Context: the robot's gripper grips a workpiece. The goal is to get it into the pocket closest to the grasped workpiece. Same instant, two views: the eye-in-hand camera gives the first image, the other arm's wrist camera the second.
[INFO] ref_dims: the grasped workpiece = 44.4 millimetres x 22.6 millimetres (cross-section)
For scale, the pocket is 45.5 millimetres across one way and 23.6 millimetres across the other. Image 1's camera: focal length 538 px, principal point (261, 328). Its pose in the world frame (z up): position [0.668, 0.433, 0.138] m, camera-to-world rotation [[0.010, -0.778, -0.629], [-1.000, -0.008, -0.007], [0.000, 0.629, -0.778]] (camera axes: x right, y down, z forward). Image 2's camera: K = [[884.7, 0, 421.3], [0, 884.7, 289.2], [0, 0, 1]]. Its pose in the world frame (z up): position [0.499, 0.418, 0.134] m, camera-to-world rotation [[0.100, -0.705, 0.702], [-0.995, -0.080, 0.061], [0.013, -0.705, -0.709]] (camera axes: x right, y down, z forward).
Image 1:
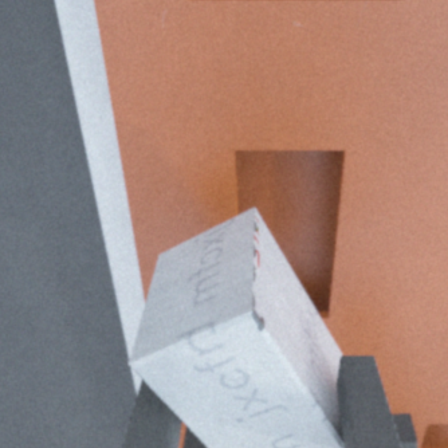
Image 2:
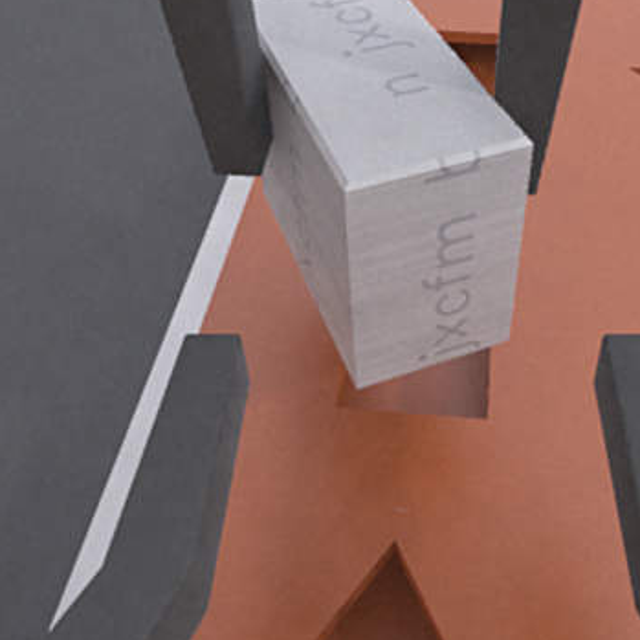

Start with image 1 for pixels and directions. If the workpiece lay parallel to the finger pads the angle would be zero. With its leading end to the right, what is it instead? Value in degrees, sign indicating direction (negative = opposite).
0
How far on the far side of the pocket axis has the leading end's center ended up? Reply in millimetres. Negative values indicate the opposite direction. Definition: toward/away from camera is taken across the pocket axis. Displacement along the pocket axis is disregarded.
6.9
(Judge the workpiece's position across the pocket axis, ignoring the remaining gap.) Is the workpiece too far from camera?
Yes
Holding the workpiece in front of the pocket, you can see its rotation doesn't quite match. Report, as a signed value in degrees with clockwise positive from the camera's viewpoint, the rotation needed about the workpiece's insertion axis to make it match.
+28 degrees
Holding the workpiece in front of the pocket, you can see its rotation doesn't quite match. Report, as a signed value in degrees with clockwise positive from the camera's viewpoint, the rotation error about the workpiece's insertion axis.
-28 degrees
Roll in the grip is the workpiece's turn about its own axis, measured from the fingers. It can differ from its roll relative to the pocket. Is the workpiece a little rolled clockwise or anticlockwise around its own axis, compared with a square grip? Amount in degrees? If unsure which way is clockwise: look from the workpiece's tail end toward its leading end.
28 degrees anticlockwise
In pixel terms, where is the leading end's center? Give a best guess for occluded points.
(258, 307)
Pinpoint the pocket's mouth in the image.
(287, 243)
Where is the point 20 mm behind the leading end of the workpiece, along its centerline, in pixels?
(257, 368)
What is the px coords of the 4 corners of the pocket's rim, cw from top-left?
(234, 150), (345, 150), (328, 318), (240, 318)
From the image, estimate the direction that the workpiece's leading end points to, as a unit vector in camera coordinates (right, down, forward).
[0.00, -0.63, 0.78]
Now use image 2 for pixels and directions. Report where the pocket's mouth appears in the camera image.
(423, 306)
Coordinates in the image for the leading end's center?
(376, 264)
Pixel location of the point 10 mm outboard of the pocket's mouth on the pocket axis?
(424, 263)
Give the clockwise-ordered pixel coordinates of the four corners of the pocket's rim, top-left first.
(372, 215), (496, 224), (487, 419), (334, 407)
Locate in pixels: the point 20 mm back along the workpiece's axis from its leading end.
(372, 158)
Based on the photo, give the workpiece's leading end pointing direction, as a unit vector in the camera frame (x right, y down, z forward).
[-0.01, 0.70, 0.71]
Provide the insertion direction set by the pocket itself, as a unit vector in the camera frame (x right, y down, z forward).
[-0.01, 0.70, 0.71]
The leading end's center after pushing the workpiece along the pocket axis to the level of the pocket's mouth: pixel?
(378, 334)
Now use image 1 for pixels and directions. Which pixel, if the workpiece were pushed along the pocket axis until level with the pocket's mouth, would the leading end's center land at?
(258, 268)
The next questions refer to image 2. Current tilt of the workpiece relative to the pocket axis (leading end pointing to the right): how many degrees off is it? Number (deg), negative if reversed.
0
